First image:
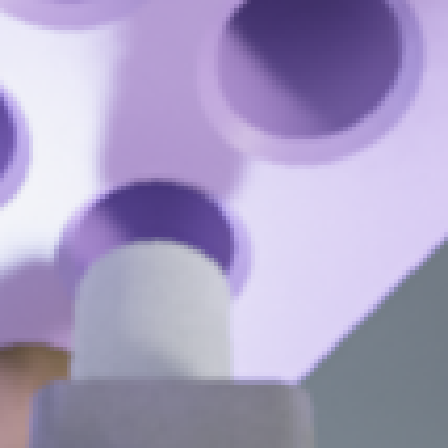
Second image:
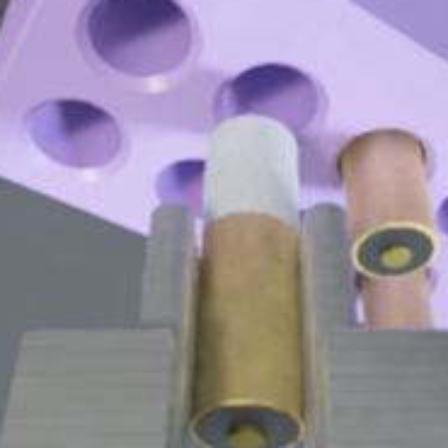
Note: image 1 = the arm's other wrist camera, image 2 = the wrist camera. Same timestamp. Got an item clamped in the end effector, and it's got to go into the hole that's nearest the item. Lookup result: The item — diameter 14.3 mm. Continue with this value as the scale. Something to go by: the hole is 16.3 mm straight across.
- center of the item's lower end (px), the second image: x=251, y=148
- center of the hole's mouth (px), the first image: x=154, y=260
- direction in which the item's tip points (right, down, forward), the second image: [0.02, -0.80, 0.60]
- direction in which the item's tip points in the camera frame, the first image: [0.01, -0.79, 0.61]
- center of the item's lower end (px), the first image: x=154, y=301

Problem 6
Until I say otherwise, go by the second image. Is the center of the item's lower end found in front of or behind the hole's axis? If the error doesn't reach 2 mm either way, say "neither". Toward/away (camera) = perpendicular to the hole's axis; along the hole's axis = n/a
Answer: neither

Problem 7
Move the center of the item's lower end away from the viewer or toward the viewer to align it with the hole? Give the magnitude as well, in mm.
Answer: away, 0.2 mm
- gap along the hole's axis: 9.6 mm
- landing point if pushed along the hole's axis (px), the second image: x=251, y=109
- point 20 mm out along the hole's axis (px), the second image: x=273, y=196
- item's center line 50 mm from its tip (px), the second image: x=246, y=431
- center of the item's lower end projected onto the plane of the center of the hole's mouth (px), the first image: x=154, y=233
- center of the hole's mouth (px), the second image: x=270, y=109
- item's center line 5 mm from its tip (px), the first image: x=153, y=339

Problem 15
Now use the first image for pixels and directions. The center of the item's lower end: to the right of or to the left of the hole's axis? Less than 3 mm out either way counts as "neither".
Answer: neither
